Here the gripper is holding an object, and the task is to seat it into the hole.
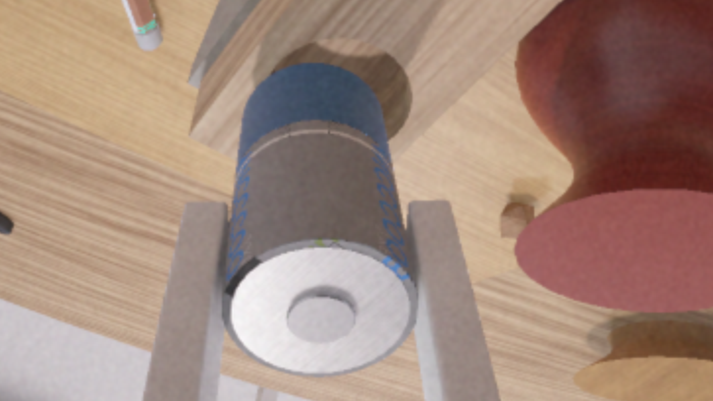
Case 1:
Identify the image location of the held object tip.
(312, 125)
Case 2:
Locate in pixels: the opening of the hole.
(338, 101)
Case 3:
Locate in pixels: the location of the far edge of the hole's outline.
(337, 157)
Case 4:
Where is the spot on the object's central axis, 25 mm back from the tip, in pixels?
(314, 188)
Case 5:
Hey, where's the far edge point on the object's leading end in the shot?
(313, 183)
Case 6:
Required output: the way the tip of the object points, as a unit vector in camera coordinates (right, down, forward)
[-0.11, -0.58, 0.81]
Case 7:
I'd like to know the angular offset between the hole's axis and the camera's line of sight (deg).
37.0
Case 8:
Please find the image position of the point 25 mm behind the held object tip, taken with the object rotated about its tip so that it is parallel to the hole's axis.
(311, 201)
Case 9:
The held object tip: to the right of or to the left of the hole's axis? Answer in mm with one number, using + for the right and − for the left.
-6.0
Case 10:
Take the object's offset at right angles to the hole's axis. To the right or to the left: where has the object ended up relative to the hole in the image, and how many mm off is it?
To the left, 6.0 mm
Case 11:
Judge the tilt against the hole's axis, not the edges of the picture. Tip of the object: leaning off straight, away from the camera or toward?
Away
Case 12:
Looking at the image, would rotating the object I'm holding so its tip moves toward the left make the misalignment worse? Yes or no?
Yes
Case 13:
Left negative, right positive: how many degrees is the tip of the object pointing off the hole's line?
-1.7°
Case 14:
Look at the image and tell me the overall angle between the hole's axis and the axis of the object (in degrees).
8.2
